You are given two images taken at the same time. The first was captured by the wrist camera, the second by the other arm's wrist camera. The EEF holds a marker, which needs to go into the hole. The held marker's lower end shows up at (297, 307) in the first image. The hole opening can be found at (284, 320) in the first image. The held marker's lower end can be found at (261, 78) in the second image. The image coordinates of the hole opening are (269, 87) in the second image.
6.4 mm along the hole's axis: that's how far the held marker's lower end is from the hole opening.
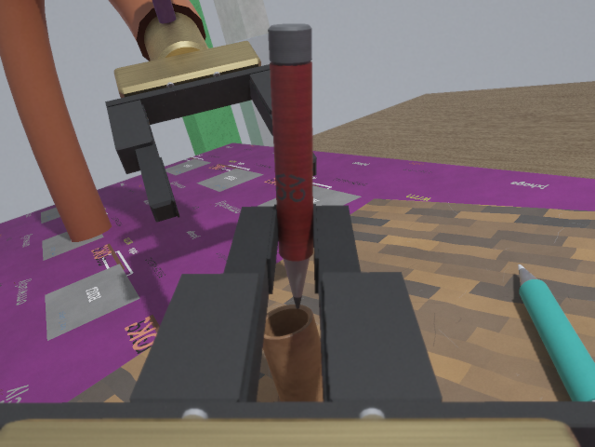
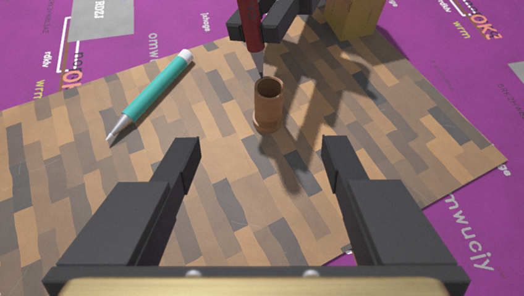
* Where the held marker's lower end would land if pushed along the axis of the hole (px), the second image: (261, 82)
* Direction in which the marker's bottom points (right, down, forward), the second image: [0.16, 0.64, 0.75]
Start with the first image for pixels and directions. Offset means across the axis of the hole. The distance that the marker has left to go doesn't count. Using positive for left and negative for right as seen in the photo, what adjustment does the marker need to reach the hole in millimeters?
+7.4 mm
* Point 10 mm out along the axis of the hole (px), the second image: (269, 79)
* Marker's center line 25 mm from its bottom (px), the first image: (296, 261)
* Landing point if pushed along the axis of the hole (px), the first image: (301, 319)
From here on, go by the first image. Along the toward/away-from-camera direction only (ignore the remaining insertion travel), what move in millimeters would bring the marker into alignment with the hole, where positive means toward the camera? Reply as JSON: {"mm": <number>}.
{"mm": -3.7}
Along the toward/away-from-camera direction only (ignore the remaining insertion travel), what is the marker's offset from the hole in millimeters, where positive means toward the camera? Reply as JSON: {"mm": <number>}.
{"mm": 3.7}
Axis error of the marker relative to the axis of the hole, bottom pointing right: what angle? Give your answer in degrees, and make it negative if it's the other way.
-11
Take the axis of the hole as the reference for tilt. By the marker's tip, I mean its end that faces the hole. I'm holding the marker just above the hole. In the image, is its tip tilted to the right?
No
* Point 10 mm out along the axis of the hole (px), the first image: (278, 302)
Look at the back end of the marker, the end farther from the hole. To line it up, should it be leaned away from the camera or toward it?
Away
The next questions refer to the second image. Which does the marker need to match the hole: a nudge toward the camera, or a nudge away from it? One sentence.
It needs a nudge toward the camera.
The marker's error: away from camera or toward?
Away from the camera.
